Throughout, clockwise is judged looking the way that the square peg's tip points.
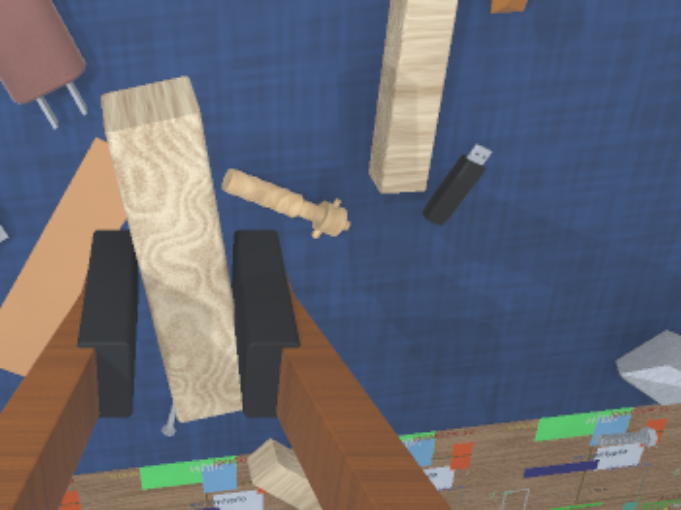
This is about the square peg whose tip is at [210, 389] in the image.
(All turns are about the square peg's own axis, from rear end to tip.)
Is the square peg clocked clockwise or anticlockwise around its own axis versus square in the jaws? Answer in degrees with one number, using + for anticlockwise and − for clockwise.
6
